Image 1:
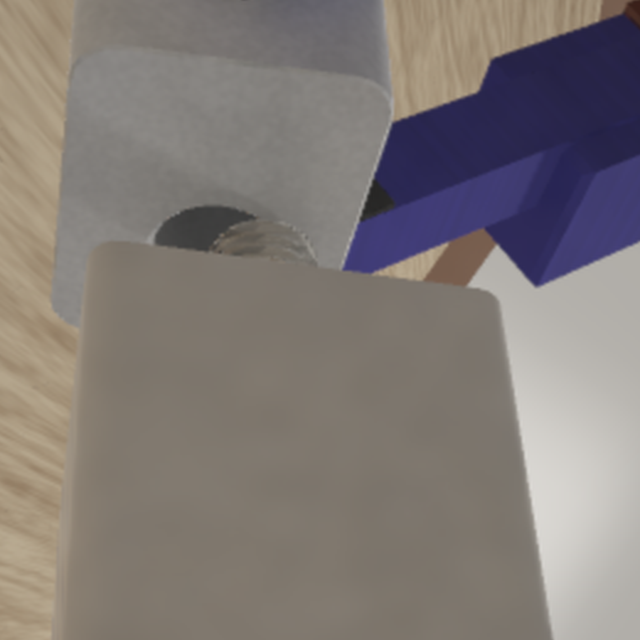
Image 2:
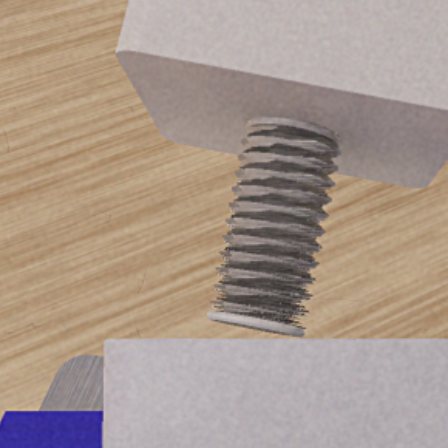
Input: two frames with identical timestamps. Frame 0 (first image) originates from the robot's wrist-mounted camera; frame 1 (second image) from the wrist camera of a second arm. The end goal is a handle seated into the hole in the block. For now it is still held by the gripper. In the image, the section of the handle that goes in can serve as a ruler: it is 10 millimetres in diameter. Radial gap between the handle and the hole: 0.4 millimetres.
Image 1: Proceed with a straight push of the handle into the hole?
No. Tilt the handle's back end 11.1 deg further from the camera, pivoting on its tip. Move the handle 4.2 mm to the left. Then guide it straight in.
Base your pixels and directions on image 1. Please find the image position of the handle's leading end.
[261, 261]
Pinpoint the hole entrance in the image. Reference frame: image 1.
[213, 253]
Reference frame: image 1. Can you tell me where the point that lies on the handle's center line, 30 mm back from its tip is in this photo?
[269, 513]
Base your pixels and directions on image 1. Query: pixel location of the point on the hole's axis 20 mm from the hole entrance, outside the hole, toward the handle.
[213, 440]
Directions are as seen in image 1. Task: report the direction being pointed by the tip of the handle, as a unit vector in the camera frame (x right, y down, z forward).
[-0.04, -0.73, 0.68]
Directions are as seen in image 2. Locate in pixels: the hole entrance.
[249, 338]
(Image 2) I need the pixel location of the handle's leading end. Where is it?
[255, 328]
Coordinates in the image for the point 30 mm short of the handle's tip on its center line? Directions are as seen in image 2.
[313, 31]
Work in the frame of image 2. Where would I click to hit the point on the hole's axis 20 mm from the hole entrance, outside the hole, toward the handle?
[250, 142]
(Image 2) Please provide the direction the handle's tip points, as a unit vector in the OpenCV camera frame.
[-0.19, 0.98, -0.10]
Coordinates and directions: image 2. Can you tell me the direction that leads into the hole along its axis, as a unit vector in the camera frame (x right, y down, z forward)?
[0.00, 1.00, -0.07]
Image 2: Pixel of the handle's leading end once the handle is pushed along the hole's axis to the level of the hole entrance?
[255, 339]
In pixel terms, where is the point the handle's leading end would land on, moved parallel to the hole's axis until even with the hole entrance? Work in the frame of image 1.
[261, 253]
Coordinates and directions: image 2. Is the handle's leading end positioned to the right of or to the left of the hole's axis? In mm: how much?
right, 0.5 mm
